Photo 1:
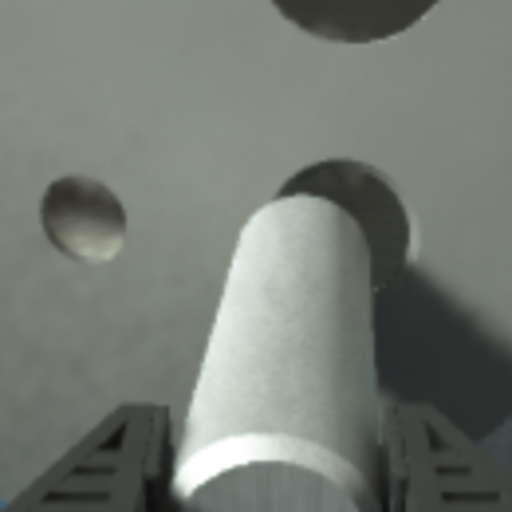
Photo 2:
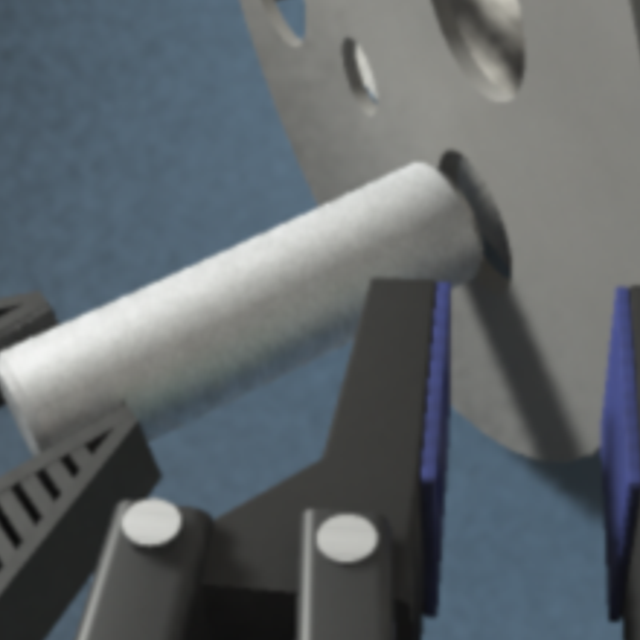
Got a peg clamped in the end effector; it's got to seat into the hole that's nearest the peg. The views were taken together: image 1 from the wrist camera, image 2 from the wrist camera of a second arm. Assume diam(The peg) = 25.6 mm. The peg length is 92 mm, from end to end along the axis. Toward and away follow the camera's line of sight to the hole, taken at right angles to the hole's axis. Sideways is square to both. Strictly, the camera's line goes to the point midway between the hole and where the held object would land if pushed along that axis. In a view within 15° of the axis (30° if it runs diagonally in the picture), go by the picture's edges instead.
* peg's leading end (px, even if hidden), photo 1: [303, 258]
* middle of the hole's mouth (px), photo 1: [341, 238]
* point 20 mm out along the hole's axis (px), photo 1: [325, 275]
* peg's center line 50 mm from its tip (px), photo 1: [289, 373]
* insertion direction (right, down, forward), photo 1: [0.19, -0.52, 0.83]
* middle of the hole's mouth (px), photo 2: [473, 222]
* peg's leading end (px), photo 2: [449, 217]
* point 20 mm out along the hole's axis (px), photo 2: [380, 258]
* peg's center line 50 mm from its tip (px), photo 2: [227, 326]
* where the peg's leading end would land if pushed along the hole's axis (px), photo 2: [456, 214]
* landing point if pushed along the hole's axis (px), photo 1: [304, 255]

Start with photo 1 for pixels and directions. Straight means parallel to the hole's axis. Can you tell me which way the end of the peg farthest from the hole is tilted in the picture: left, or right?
Right

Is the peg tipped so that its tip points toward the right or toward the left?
Its tip points toward the left.

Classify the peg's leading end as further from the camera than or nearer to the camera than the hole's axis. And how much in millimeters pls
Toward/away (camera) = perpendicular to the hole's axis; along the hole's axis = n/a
further, 6.3 mm

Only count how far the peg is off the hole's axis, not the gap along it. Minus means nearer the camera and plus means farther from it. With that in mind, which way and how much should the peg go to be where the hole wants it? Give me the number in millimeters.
-6.3 mm

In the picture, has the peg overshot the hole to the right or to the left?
It has overshot to the left.

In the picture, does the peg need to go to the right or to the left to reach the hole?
It needs to go to the right.

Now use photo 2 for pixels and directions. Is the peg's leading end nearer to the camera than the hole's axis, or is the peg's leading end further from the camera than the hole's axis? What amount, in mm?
further, 7.7 mm

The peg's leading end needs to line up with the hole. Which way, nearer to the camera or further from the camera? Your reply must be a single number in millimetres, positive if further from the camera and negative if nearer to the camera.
-7.7
